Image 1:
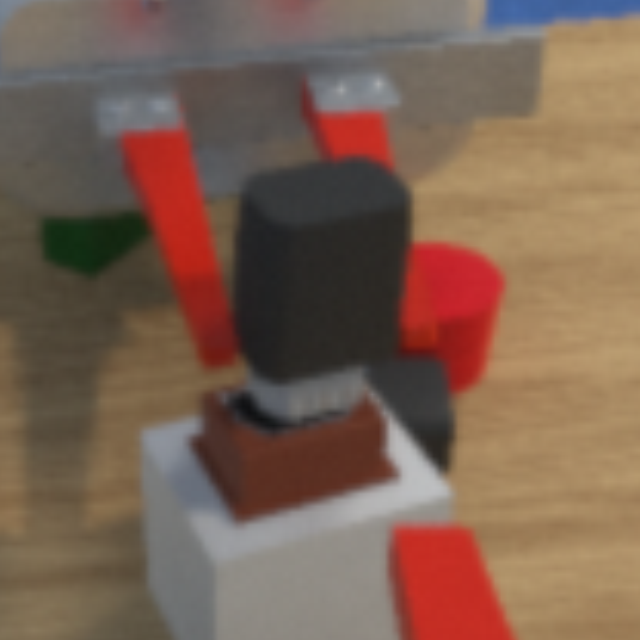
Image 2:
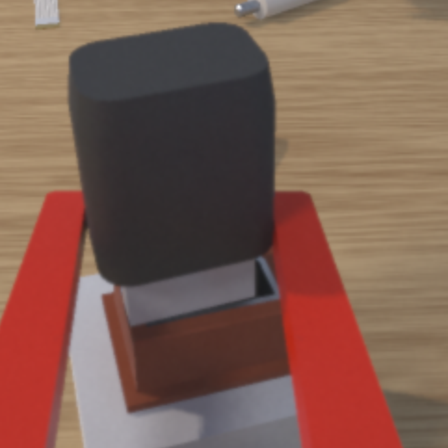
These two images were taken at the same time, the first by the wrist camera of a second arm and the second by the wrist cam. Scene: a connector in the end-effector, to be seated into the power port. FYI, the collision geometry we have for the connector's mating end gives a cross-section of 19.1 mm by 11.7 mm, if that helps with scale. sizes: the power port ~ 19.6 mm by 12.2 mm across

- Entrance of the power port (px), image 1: (292, 403)
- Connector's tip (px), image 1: (309, 392)
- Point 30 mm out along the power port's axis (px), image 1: (296, 251)
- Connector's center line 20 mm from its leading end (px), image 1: (318, 295)
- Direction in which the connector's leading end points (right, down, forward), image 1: [-0.01, 0.79, 0.61]
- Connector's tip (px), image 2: (183, 284)
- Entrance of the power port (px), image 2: (203, 279)
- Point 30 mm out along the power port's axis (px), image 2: (203, 120)
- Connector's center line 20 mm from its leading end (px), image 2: (175, 181)
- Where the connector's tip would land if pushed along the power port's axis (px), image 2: (183, 287)
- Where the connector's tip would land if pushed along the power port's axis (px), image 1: (309, 395)
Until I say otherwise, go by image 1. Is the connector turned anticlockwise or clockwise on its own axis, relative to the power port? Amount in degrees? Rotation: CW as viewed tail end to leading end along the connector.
0°
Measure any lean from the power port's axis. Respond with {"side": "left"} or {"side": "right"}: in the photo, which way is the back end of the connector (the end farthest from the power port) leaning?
{"side": "right"}
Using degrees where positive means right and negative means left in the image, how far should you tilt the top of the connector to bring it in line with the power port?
-3°
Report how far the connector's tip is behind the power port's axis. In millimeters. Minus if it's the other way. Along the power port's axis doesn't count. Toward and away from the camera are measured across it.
2
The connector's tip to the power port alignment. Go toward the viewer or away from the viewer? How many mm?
Toward, 2 mm
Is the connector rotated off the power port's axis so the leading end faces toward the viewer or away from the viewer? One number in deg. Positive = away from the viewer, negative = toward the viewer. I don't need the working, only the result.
1
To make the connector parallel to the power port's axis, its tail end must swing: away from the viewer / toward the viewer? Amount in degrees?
Away, 1°
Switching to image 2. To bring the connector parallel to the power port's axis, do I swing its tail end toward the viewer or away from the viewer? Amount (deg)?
Toward, 1°
